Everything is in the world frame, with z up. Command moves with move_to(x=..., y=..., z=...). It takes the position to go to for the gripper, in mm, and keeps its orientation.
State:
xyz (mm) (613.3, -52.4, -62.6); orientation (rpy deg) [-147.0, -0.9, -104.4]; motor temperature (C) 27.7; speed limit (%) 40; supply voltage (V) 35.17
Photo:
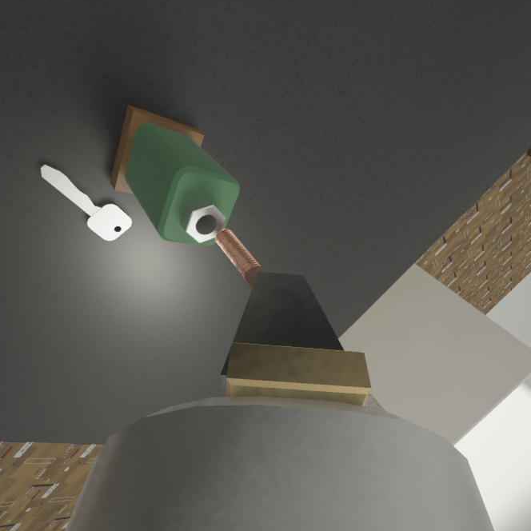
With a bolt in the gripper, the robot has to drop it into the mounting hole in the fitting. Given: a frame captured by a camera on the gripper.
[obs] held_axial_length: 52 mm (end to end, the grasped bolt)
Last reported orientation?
[-147.0, -0.9, -104.4]
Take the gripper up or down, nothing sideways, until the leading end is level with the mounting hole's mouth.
move_to(x=613.3, y=-52.4, z=-65.8)
